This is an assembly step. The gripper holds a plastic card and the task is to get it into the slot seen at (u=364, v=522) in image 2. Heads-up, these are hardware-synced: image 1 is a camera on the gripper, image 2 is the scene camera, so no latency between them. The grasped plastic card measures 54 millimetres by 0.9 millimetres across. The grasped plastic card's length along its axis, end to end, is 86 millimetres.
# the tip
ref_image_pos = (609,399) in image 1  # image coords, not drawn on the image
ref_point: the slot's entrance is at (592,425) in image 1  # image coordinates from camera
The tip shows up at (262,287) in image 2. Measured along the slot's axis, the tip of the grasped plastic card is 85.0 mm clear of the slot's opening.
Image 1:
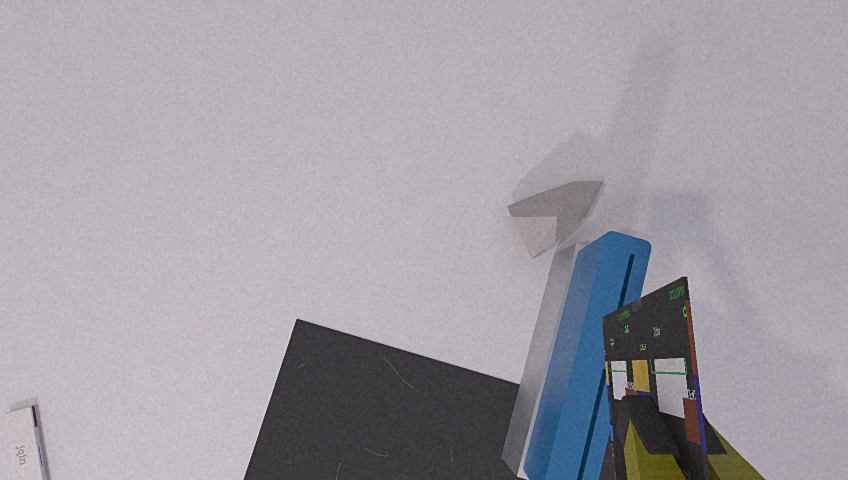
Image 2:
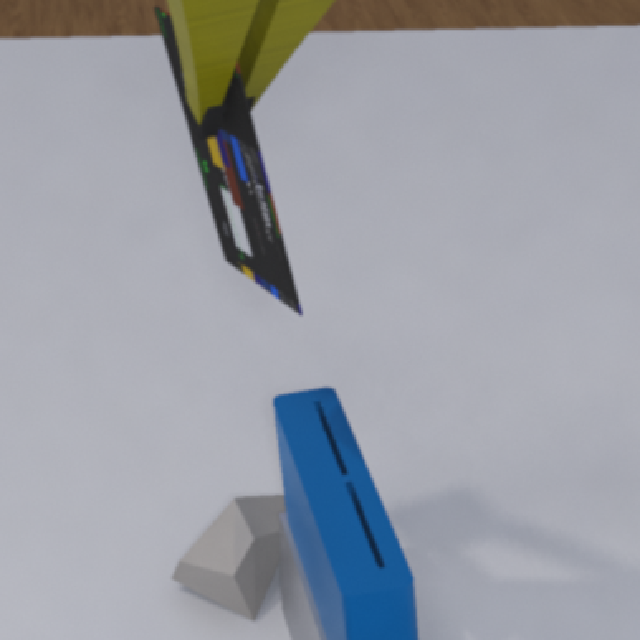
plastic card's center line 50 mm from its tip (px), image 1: (648,411)
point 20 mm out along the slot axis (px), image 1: (605,432)
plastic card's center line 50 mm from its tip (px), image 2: (223,141)
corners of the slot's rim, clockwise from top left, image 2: (344,481), (351,480), (385,566), (378,567)
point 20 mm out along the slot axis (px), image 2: (359,472)
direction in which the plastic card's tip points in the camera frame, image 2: [0.14, 0.81, 0.56]
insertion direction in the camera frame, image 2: [0.02, 0.84, 0.55]
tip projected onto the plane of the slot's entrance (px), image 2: (290,511)
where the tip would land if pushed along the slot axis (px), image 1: (554,380)
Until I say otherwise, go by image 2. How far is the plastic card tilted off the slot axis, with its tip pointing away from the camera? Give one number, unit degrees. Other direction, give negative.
1
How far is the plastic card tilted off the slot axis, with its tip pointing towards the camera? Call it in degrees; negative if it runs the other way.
-1
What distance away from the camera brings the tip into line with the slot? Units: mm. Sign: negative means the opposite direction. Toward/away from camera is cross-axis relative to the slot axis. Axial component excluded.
-12
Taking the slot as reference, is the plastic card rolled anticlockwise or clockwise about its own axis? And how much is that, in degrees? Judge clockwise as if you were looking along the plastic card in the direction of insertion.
anticlockwise, 17 deg
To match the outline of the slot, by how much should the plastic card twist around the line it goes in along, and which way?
Clockwise, 17°.
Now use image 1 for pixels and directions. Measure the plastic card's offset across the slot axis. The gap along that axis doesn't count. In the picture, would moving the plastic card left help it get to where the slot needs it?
No
